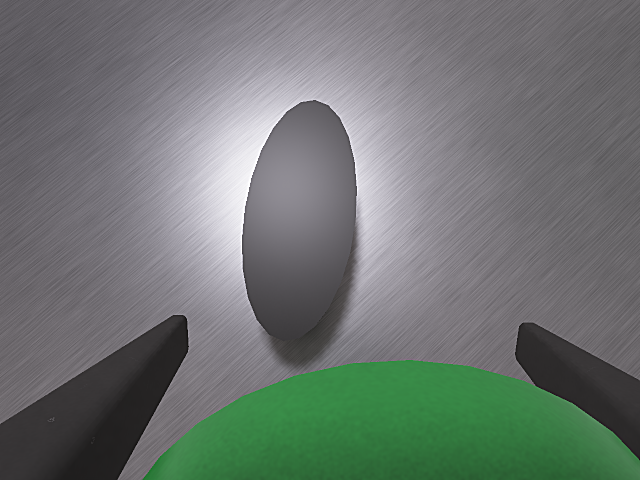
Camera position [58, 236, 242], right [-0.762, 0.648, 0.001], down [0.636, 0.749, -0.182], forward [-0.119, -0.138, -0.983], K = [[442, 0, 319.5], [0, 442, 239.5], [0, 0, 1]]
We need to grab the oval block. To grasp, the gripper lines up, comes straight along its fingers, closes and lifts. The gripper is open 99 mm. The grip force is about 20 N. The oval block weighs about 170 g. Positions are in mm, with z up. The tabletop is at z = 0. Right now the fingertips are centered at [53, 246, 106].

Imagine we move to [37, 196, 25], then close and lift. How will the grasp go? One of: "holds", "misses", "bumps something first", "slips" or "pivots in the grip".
holds

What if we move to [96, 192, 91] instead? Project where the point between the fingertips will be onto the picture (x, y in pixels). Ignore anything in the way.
[148, 295]

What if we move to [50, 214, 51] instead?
[300, 270]
